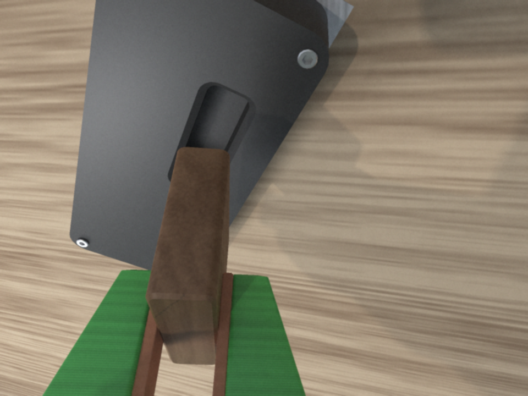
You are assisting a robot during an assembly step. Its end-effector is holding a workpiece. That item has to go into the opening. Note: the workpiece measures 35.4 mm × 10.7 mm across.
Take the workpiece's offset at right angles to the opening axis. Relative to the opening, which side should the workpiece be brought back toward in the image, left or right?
Left
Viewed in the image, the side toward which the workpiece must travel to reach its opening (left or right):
Left
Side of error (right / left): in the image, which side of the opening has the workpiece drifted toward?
Right
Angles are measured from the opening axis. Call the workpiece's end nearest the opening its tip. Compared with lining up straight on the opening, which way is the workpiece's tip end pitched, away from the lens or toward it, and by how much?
Toward the lens, 4.0°
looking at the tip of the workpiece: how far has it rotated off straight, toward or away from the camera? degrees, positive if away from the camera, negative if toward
-4.0°
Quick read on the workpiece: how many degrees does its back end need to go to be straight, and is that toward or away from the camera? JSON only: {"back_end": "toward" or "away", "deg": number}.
{"back_end": "toward", "deg": 4.0}
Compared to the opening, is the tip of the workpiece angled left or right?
Left.
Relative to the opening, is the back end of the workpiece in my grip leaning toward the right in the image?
Yes
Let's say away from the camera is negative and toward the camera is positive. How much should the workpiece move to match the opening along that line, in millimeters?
-3 mm
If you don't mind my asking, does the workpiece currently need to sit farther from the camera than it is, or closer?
farther
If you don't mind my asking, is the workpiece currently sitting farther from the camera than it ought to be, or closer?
closer
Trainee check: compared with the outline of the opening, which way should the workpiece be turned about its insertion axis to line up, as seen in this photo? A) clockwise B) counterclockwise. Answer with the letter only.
A
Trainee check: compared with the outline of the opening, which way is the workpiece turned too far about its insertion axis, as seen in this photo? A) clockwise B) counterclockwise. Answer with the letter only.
B
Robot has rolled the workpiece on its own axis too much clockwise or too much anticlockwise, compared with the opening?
anticlockwise
